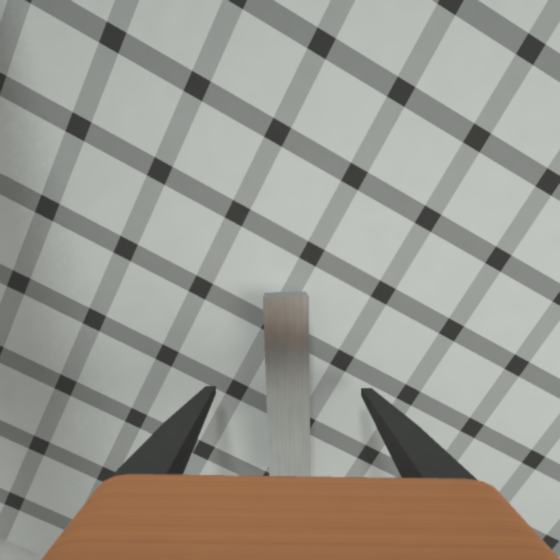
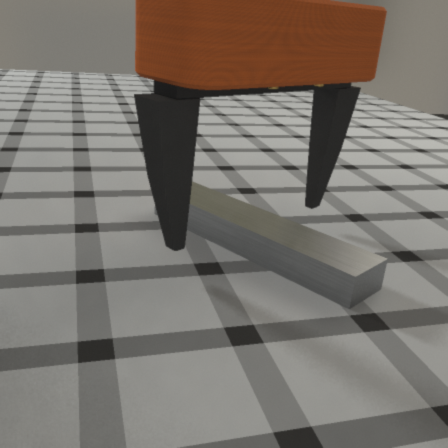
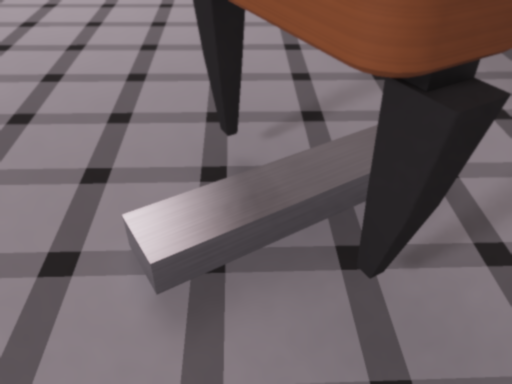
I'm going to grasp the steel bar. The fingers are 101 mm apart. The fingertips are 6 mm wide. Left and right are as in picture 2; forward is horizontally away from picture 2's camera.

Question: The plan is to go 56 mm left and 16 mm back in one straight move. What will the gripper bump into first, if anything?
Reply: The steel bar
